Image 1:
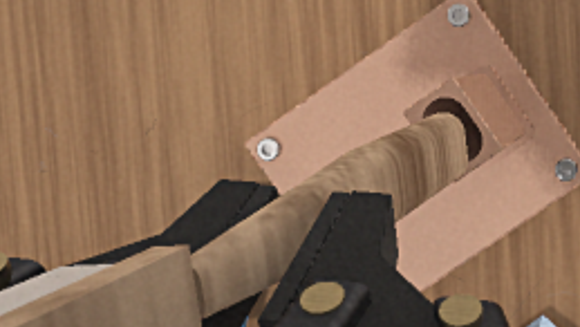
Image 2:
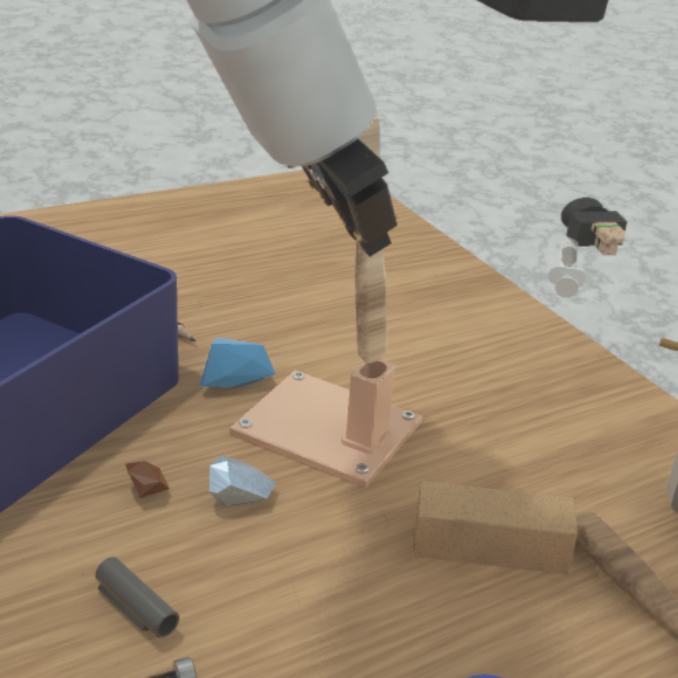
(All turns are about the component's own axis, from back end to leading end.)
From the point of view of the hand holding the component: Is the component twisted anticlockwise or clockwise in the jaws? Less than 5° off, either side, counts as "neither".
anticlockwise
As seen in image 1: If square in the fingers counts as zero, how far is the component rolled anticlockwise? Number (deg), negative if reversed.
10
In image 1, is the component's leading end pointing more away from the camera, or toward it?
away
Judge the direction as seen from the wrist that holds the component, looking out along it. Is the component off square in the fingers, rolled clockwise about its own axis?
no
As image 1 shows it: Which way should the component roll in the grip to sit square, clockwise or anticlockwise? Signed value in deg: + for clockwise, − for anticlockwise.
10
